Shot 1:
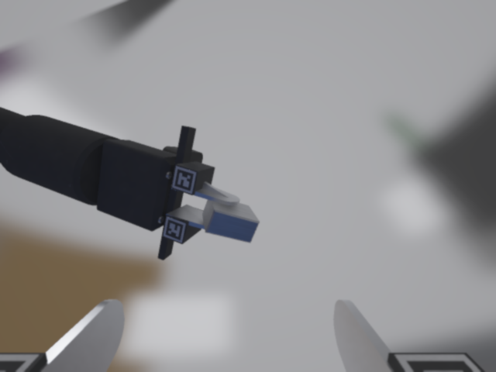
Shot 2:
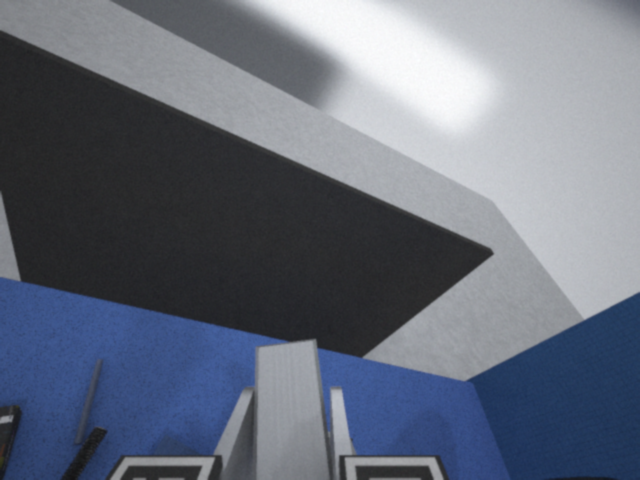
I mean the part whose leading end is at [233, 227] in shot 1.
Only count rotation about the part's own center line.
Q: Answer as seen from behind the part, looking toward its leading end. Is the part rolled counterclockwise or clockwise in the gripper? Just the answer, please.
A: counterclockwise

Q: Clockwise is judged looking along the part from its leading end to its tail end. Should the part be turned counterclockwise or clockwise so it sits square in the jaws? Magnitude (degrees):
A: 7° counterclockwise

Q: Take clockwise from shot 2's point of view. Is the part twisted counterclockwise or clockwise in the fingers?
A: counterclockwise

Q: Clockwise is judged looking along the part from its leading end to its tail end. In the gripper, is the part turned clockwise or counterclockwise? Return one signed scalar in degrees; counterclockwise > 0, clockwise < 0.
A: -7
